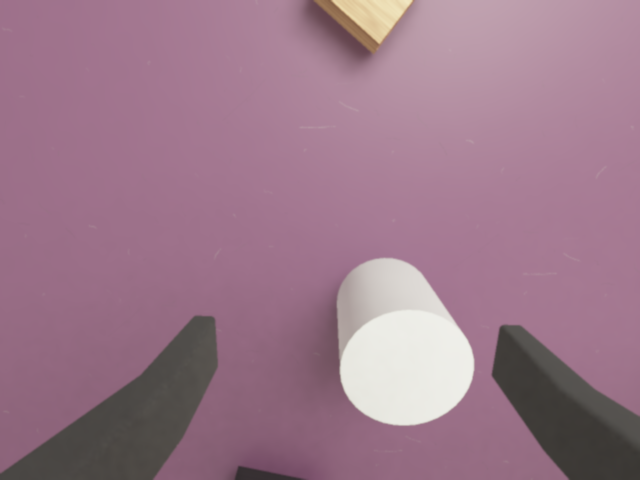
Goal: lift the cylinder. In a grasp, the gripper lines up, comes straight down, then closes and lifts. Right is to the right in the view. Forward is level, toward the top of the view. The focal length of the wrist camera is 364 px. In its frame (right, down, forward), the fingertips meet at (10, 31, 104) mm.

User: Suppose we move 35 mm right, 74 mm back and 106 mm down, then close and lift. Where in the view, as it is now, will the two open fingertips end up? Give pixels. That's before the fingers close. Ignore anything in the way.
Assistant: (332, 357) and (460, 361)

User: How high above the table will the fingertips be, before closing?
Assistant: 46 mm

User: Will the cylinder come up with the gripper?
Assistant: Yes.

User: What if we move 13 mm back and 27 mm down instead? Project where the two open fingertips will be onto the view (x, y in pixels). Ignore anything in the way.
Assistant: (241, 334) and (458, 341)

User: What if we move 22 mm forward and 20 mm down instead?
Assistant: (230, 249) and (476, 256)
